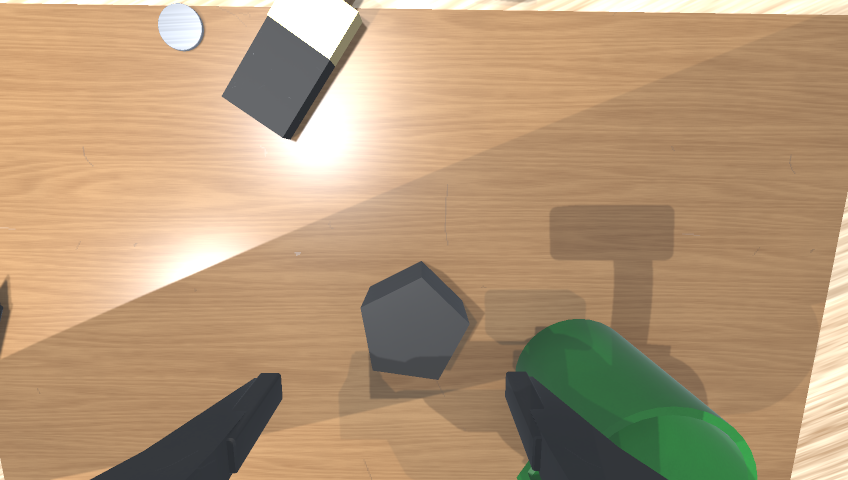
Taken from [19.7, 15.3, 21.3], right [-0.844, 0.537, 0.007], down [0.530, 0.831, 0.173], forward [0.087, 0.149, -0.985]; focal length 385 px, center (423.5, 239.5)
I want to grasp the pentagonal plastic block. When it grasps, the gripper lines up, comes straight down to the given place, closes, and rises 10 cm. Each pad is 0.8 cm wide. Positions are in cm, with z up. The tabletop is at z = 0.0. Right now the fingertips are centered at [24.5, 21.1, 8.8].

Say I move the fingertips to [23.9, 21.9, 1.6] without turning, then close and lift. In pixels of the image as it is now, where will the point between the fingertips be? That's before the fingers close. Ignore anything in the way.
[421, 319]

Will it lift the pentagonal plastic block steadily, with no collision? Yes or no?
Yes
